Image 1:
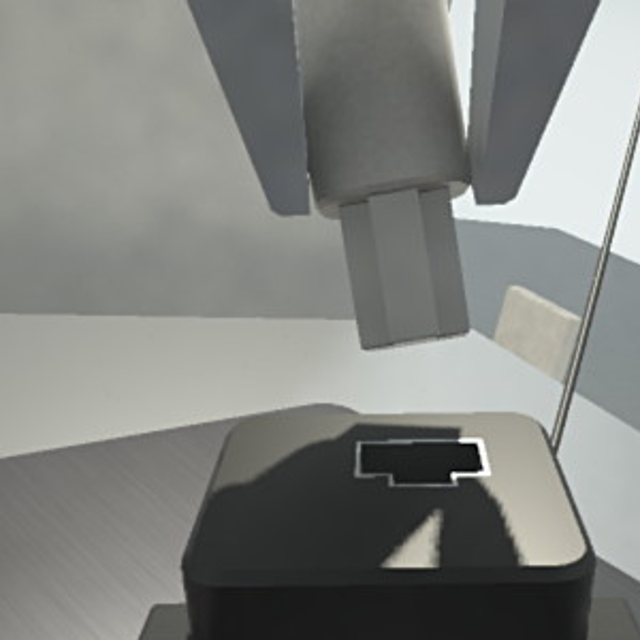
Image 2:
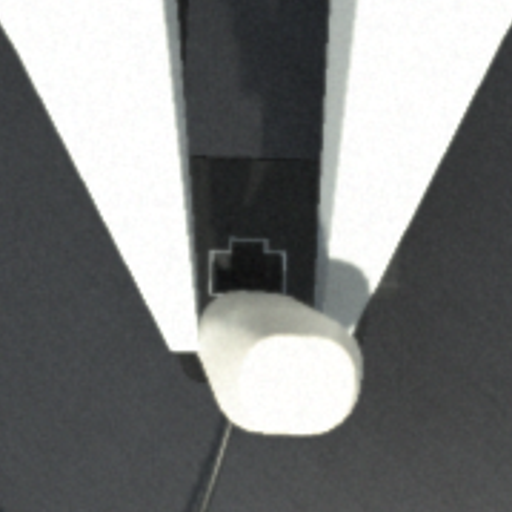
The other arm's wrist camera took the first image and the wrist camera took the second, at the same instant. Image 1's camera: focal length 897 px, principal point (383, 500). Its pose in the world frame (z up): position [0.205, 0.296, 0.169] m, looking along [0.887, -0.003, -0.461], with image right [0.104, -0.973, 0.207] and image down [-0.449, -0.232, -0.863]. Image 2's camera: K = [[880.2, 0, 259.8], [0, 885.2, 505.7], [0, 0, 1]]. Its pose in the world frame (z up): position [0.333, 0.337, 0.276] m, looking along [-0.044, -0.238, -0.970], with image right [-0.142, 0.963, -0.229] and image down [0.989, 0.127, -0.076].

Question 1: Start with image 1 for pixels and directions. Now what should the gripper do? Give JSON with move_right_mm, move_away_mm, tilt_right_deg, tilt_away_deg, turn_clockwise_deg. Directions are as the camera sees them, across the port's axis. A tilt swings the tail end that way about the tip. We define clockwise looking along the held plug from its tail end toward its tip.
{"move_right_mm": 0.5, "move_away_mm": -11.7, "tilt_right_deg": 9, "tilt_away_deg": -22, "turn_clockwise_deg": -1}
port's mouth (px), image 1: (420, 457)
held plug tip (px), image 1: (416, 343)
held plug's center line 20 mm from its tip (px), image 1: (386, 153)
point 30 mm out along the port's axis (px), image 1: (422, 139)
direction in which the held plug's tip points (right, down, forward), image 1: [0.16, 0.98, 0.11]
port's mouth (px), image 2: (247, 273)
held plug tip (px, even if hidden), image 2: (244, 327)
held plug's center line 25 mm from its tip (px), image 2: (263, 348)
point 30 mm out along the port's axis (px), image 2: (242, 199)
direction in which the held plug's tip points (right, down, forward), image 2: [-0.12, -0.30, 0.94]
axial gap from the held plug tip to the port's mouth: 8.1 mm
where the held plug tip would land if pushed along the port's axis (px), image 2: (245, 340)
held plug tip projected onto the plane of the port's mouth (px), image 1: (416, 412)
